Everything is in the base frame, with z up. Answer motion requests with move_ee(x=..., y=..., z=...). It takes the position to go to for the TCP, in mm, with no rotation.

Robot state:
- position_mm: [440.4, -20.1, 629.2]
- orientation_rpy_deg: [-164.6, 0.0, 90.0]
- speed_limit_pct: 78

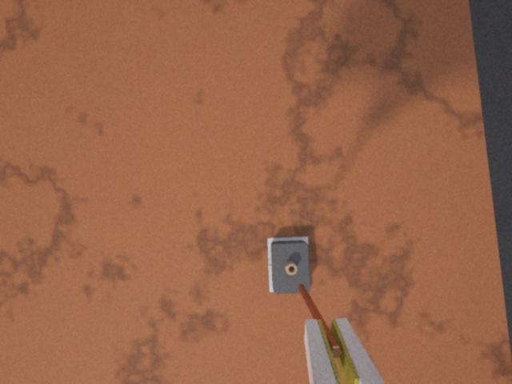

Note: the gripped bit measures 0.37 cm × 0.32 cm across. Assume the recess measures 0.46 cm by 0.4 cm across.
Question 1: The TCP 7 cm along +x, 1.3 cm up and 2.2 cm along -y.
move_ee(x=510.4, y=-42.1, z=642.2)
